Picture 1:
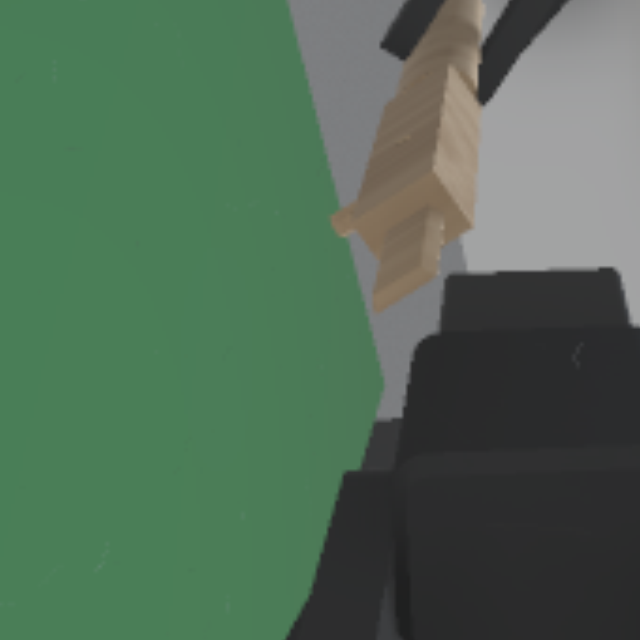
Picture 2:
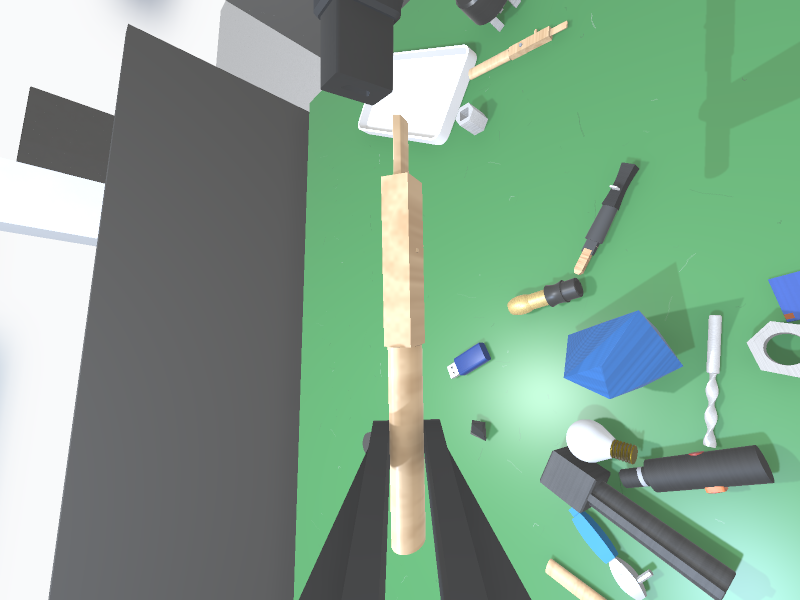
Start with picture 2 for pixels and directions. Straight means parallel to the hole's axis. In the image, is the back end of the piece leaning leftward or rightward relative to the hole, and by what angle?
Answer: Rightward, 2°
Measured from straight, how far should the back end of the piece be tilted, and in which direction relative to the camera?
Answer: 3°, away from the camera
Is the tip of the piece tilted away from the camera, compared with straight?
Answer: Yes
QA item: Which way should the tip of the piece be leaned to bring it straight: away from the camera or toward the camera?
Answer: The tip should be leaned 3° toward the camera.
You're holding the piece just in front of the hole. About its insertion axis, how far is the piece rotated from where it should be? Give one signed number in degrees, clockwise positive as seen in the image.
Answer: +32°
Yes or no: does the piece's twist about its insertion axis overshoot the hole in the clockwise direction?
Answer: Yes
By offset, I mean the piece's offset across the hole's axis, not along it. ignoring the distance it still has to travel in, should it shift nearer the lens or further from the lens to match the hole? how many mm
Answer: nearer the lens, 4 mm
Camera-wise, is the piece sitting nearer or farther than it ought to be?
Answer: farther
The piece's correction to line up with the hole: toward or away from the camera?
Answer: Toward
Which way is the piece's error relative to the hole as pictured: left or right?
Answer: Right
